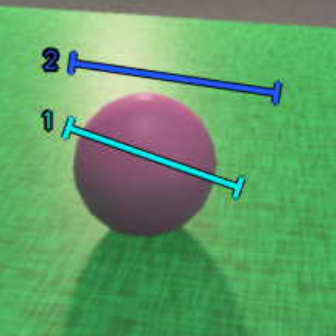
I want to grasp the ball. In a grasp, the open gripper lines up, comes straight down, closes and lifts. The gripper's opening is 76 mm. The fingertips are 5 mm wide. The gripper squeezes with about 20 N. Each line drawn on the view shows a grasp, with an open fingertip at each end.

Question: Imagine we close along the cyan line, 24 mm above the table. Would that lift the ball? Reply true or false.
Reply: true
